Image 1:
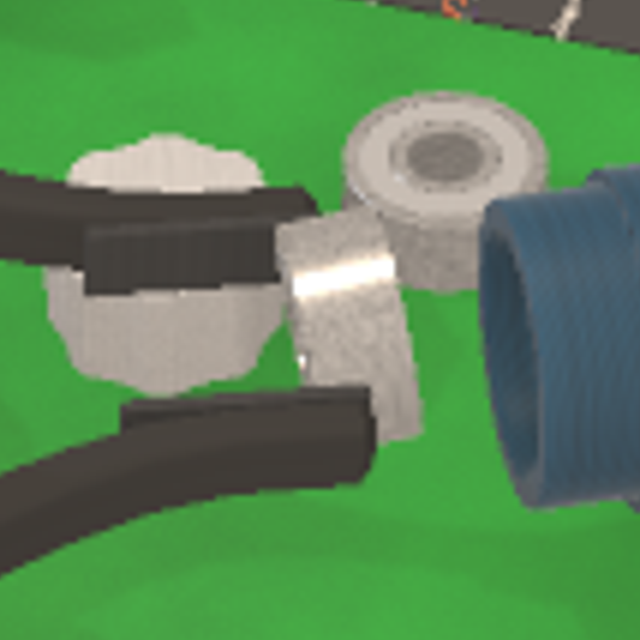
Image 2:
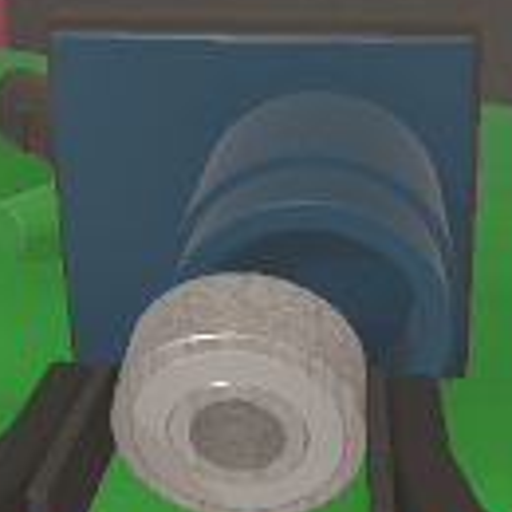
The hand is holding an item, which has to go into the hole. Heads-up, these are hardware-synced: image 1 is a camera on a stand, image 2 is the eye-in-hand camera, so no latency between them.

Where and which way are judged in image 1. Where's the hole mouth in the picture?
(510, 355)
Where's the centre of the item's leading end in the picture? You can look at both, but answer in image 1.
(396, 320)
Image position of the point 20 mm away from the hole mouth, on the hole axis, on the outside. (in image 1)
(359, 375)
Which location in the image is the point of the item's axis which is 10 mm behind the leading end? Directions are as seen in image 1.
(321, 336)
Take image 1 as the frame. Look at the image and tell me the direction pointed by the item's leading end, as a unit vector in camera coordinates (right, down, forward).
[0.98, -0.21, -0.02]
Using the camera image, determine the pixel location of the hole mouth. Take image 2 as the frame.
(308, 333)
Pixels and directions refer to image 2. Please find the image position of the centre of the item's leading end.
(246, 370)
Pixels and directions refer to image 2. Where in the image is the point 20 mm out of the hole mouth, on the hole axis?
(302, 410)
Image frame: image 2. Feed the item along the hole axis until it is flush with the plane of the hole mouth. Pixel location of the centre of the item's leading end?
(256, 321)
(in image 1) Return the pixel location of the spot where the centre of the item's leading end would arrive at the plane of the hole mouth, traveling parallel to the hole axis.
(498, 306)
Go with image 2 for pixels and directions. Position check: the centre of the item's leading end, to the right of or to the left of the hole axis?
Left
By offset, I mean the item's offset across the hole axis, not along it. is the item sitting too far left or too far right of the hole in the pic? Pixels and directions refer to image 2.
too far left
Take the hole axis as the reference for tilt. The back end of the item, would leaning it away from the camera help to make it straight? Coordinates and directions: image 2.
No
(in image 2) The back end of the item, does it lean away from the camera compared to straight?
Yes
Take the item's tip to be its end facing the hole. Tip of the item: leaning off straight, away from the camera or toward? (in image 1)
Toward
